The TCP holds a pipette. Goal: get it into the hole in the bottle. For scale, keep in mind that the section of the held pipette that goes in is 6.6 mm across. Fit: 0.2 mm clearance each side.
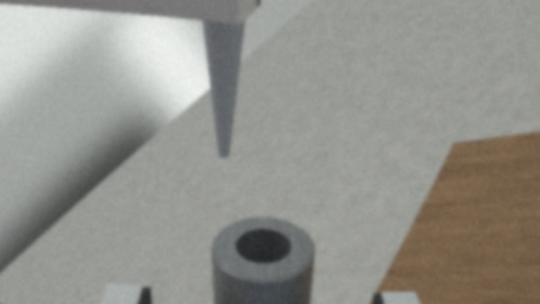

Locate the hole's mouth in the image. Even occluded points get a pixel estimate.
(263, 245)
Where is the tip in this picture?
(224, 155)
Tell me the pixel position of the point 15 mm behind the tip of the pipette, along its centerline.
(223, 33)
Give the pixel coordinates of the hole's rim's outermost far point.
(262, 228)
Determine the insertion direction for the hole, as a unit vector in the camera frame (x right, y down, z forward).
[-0.03, 0.89, 0.45]
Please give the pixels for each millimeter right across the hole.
8.0
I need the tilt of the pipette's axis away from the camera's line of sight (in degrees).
60°
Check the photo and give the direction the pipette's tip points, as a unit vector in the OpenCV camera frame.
[-0.03, 0.90, 0.44]
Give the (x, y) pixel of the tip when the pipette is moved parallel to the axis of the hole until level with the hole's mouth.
(225, 235)
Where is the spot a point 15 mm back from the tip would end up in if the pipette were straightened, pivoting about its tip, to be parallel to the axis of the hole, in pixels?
(223, 34)
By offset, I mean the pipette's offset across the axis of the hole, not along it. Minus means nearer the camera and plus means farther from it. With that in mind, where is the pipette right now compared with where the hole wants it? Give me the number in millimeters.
+1.9 mm
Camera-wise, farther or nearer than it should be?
Farther
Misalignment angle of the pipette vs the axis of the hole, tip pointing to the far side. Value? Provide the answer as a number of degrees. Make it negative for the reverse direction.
0
